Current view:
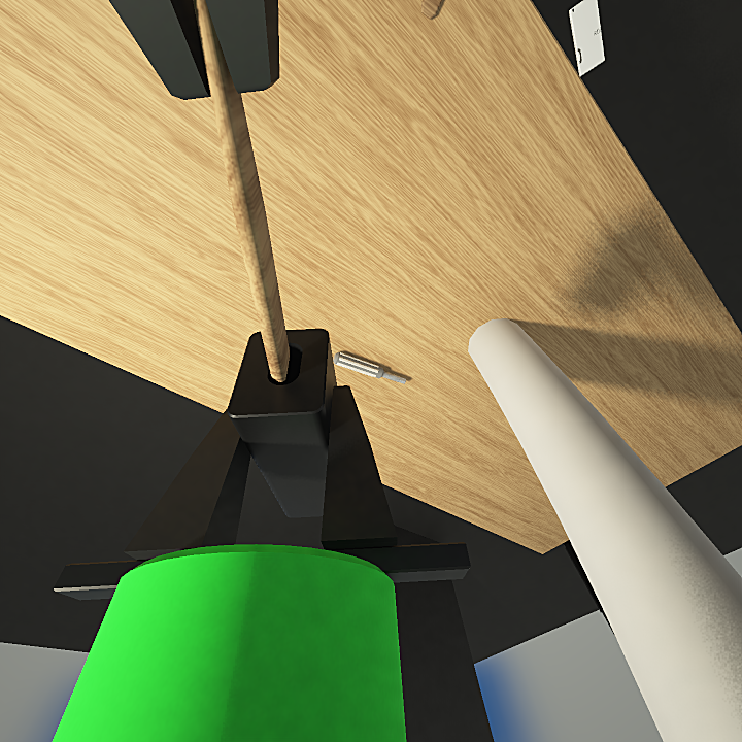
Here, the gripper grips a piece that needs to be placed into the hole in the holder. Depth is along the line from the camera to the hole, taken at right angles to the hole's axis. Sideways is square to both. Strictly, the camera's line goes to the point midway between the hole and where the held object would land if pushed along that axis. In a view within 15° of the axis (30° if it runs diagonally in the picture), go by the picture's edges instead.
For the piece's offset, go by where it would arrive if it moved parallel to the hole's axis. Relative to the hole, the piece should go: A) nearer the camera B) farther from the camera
B
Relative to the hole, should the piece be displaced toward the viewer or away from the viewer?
Away from the viewer
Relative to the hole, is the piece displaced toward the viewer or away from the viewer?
Toward the viewer
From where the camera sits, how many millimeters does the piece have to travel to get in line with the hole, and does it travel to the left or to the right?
1.8 mm, to the right
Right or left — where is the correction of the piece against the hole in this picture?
Right
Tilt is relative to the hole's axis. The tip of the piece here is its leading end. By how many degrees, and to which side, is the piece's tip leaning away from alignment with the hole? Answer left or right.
5 degrees, left
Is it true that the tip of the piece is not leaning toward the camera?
No
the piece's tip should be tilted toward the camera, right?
no
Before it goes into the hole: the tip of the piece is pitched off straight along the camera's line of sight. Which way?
Toward the lens
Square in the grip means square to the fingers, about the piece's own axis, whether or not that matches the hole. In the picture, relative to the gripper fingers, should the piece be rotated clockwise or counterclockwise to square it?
It should be rotated clockwise.
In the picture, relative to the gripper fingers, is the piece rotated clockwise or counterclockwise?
It's rotated counterclockwise.
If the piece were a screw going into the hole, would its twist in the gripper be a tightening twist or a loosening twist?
It would be a loosening twist of 7 degrees.
